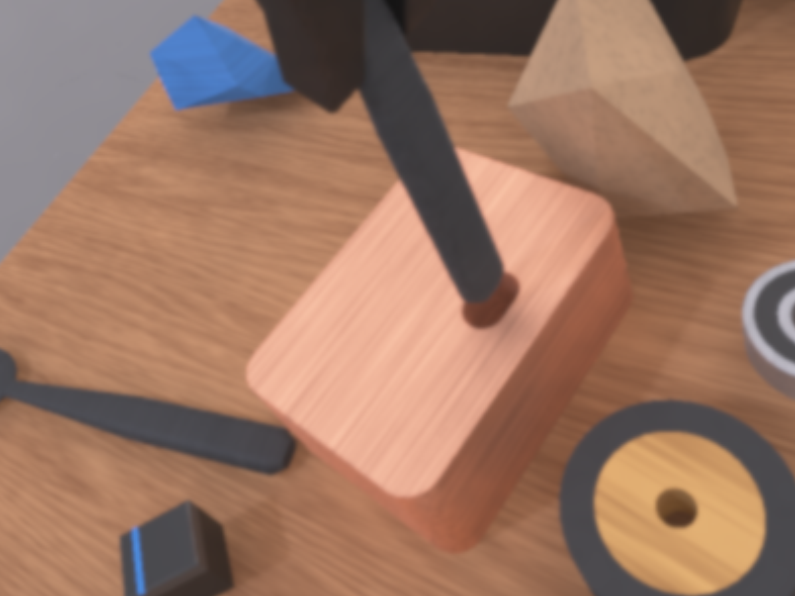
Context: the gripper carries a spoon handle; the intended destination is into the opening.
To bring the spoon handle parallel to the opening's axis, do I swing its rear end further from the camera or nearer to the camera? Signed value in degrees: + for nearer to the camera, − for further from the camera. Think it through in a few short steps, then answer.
If it were straight, the spoon handle would be seen about 37° from end-on
It's seen about 37° from end-on
Its rear end leans 37 - 37 = 0°
Answer: 0
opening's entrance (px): (490, 299)
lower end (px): (485, 288)
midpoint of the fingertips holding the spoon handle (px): (360, 40)
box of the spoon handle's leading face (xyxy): [472, 274, 499, 302]
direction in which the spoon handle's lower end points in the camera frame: [0.36, 0.65, 0.66]
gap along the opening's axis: 4.8 mm
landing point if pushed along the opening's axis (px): (490, 299)
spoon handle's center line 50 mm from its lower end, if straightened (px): (422, 152)
